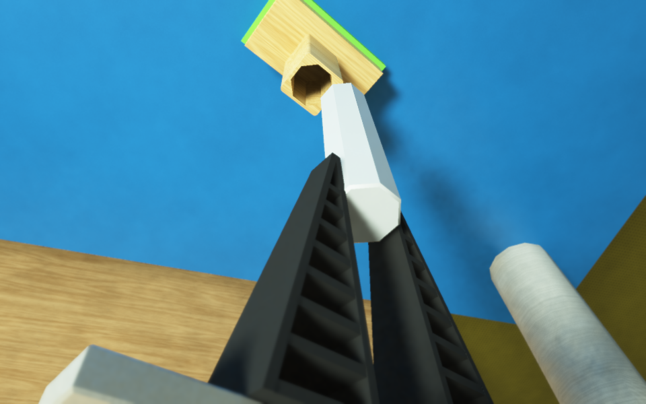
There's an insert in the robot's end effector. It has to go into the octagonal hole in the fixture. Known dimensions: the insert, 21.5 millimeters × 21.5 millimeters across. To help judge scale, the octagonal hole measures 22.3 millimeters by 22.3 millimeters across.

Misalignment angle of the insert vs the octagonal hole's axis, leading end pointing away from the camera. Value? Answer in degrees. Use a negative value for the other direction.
0
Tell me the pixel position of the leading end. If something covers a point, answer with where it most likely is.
(342, 104)
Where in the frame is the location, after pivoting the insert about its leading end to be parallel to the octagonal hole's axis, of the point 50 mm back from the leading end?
(351, 145)
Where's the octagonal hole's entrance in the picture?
(311, 85)
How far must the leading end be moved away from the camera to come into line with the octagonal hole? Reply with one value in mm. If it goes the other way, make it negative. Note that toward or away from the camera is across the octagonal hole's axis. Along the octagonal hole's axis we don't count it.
-4.6
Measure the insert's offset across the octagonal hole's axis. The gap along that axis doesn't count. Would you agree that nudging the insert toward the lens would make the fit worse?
No
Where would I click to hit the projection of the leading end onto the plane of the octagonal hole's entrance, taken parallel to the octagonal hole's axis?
(339, 90)
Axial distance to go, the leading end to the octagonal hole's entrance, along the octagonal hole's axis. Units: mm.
23.9 mm
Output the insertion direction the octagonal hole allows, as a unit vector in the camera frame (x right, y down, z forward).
[-0.02, -0.52, 0.85]
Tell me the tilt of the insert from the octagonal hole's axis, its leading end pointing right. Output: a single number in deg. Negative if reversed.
0
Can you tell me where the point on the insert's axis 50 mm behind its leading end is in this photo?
(351, 146)
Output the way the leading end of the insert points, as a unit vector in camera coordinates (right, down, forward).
[-0.02, -0.53, 0.85]
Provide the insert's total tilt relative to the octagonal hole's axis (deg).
1°
